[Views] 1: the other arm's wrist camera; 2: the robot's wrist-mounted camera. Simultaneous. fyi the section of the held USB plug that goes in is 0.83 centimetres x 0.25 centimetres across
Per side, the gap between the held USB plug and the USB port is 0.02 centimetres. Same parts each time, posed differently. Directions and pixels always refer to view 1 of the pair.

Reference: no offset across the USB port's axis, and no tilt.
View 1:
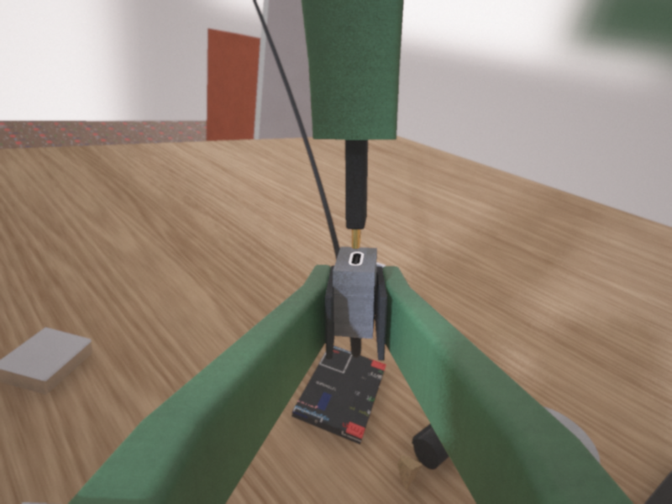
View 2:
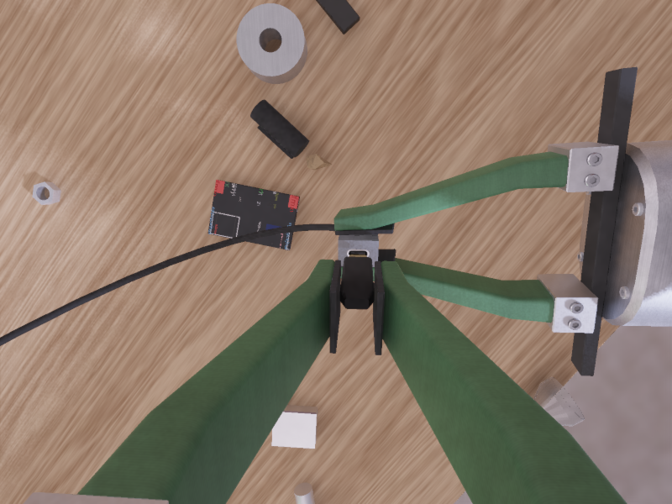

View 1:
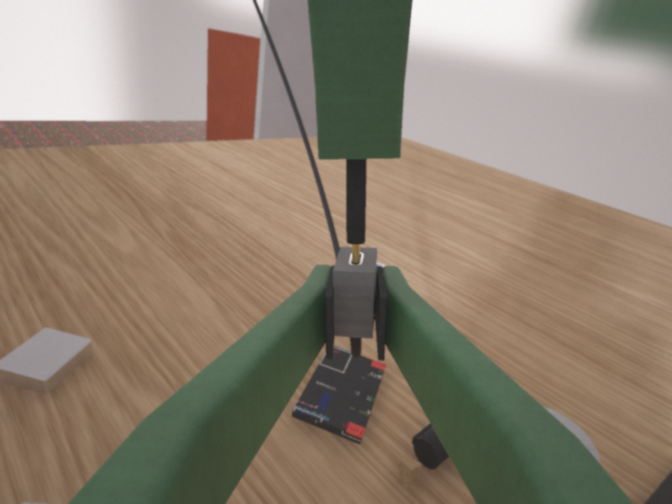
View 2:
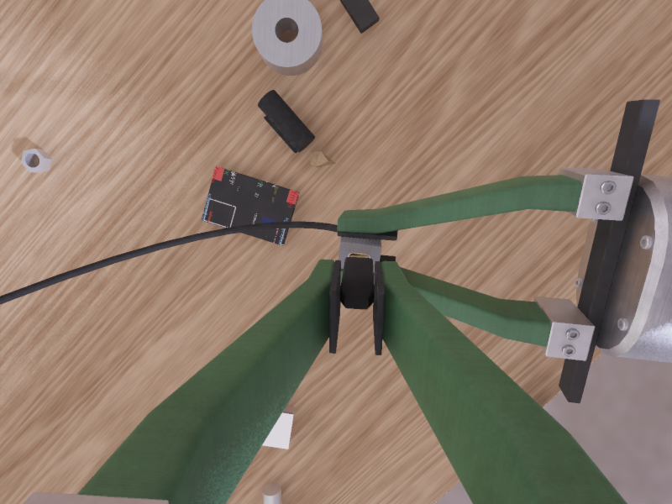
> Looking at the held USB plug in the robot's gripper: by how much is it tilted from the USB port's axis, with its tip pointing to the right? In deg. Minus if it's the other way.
0

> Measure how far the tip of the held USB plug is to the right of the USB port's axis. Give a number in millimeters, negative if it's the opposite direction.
-0.1

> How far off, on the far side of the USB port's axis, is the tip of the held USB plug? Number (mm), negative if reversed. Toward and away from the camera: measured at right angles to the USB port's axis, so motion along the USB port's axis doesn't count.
0.0
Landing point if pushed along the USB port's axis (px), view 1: (355, 258)
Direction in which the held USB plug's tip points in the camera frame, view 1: [0.01, 0.91, 0.41]
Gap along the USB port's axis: 0.2 mm
